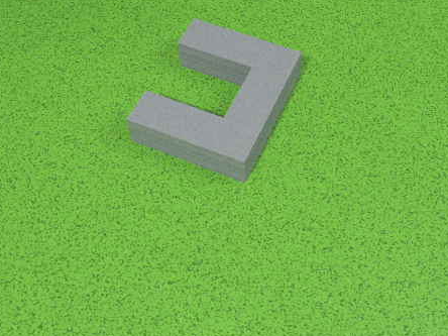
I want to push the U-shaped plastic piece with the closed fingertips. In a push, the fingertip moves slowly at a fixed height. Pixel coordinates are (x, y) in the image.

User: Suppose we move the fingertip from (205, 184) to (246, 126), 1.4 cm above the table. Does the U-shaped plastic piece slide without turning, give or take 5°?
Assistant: No.
